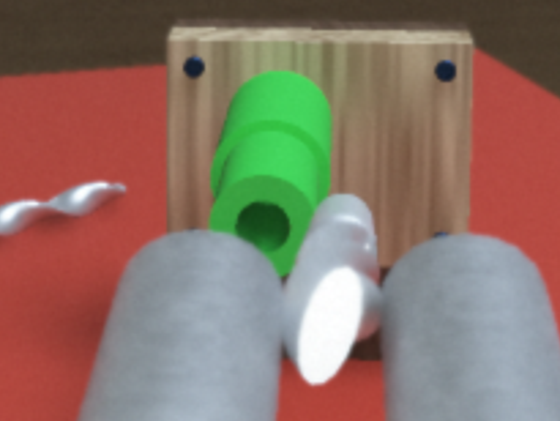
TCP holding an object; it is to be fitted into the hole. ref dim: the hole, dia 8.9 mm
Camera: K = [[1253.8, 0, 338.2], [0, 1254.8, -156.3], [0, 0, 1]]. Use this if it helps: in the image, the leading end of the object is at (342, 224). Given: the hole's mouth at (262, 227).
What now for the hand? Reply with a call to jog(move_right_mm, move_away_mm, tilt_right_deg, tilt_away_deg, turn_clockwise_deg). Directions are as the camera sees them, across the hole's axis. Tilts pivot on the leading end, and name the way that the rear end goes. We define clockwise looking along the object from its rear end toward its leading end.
jog(-11.8, 12.6, 2, 17, 0)

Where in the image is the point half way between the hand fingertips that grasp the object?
(332, 290)

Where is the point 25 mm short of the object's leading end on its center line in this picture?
(340, 243)

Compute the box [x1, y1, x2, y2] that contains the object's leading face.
[318, 199, 366, 249]

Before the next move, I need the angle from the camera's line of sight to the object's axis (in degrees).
5.1

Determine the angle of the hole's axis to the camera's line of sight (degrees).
22.9

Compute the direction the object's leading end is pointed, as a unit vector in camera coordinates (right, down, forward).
[0.01, 0.21, 0.98]

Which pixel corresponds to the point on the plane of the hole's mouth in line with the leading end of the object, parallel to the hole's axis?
(342, 157)

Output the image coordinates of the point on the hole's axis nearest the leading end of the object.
(250, 305)
